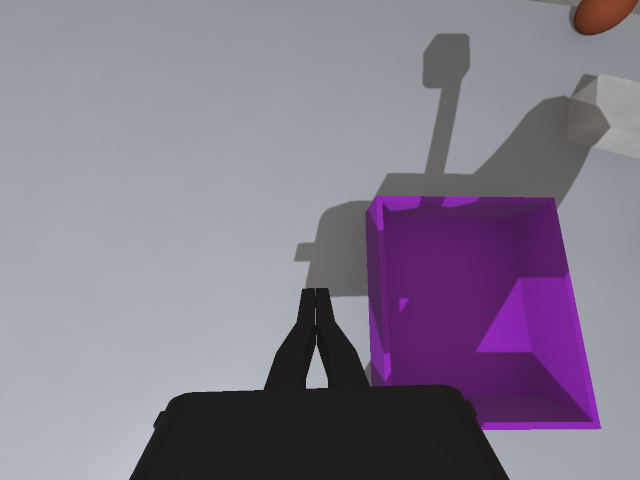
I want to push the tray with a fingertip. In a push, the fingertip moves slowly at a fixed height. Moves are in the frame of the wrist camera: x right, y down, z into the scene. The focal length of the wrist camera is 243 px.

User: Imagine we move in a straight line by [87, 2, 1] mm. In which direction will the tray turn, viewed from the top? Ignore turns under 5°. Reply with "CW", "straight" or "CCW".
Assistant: straight
